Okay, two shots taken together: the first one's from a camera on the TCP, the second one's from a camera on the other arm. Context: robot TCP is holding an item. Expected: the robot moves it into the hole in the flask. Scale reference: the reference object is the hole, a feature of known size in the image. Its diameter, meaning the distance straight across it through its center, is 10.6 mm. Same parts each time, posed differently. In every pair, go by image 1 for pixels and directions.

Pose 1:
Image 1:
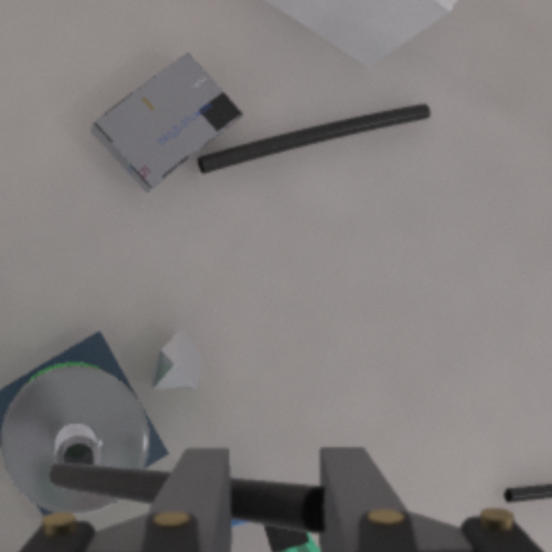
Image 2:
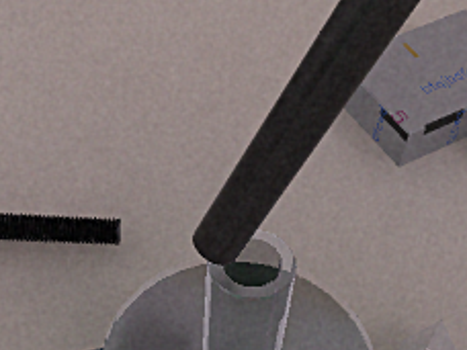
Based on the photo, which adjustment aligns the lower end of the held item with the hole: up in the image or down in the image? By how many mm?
3.4 mm up

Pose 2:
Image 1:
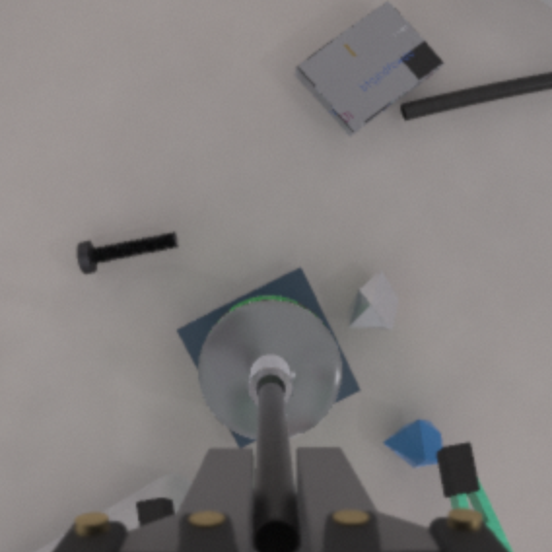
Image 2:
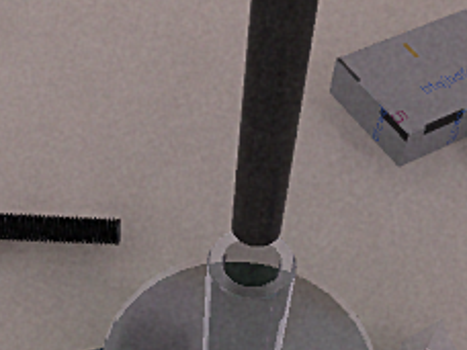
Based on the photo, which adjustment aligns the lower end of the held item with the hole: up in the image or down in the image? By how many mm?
0.0 mm

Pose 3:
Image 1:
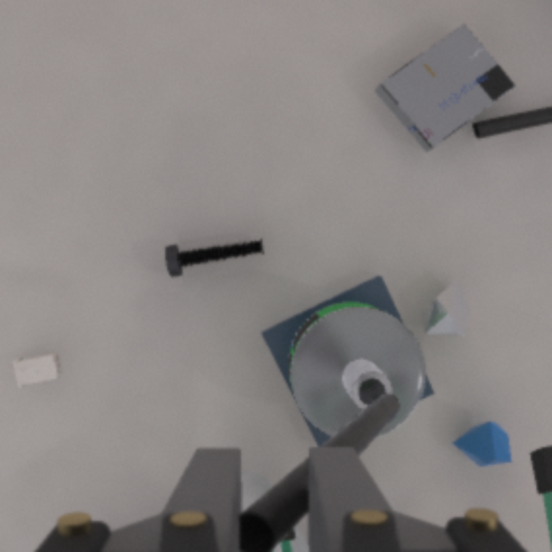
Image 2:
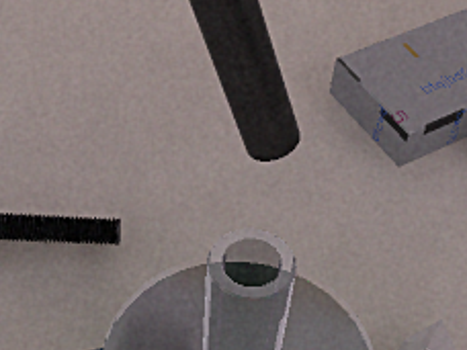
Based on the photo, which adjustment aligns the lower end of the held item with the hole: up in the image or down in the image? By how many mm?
1.2 mm down

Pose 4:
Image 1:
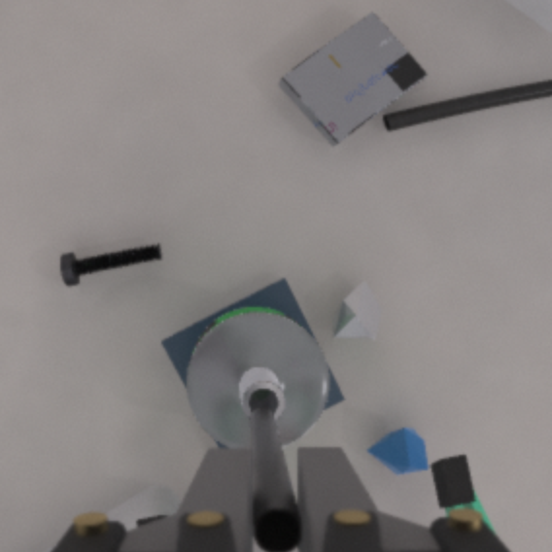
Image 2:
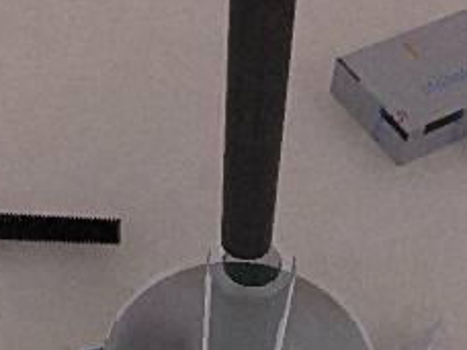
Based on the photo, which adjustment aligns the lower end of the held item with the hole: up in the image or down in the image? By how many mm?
3.6 mm up

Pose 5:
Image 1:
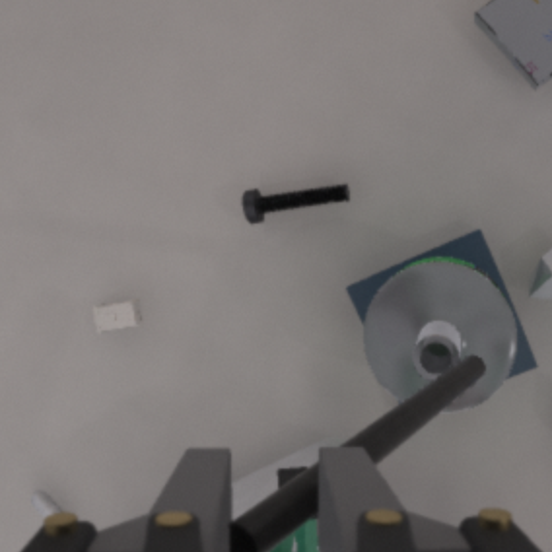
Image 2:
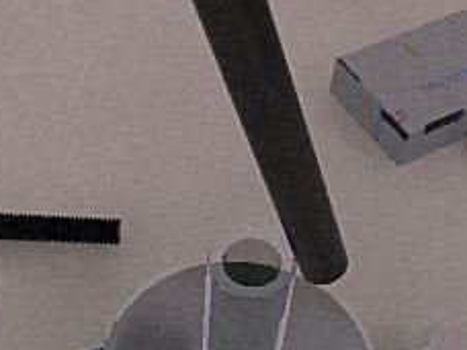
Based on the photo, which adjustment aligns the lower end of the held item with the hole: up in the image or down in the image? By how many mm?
0.9 mm up

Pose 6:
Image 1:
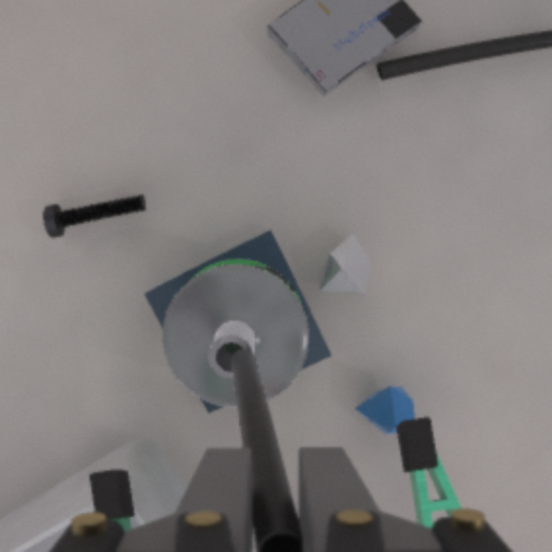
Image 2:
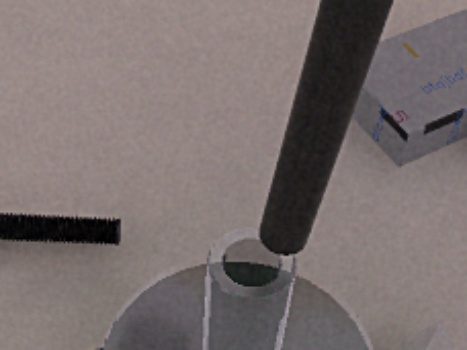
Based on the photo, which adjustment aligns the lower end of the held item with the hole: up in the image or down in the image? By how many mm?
0.5 mm down
